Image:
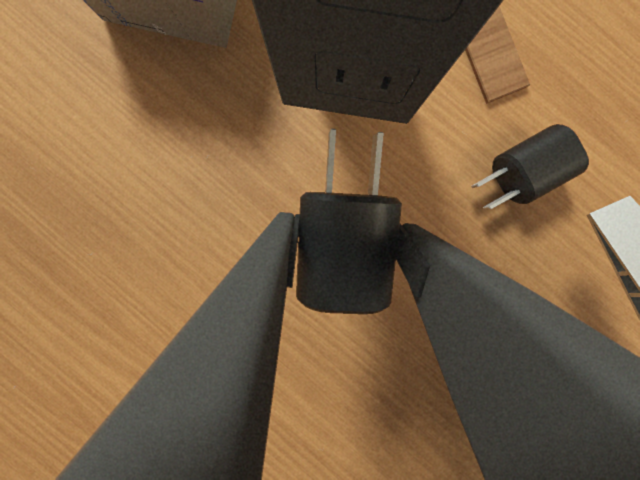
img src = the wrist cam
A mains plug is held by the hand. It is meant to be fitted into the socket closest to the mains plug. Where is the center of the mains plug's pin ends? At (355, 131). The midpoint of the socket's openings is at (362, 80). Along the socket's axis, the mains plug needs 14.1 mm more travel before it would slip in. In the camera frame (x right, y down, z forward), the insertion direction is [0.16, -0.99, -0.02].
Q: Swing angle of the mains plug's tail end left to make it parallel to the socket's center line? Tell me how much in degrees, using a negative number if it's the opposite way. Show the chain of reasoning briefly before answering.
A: Tip at (355, 131)
30 mm back along its center line: (347, 238)
If it were straight, that would be at (338, 239)
The difference has a component of 8.9 px right
At about 3.51 px/mm, that's 8.9 / 3.51 = 2.5 mm
Its tail end leans asin(2.5 / 30) = 5° that way, so its tip points left
Final answer: 5
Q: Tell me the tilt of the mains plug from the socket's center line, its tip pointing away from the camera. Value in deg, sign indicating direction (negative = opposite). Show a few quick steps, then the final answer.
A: If it were straight, the mains plug would be seen about 70° from end-on
It's seen about 81° from end-on
Its tail end leans 81 - 70 = 11° away from the camera, so its tip points towards the camera
Final answer: -11
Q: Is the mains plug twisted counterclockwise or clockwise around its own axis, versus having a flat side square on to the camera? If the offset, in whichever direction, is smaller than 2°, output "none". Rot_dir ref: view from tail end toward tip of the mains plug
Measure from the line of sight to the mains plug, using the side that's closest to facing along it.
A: clockwise
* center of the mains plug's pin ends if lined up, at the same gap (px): (354, 131)
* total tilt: 11°
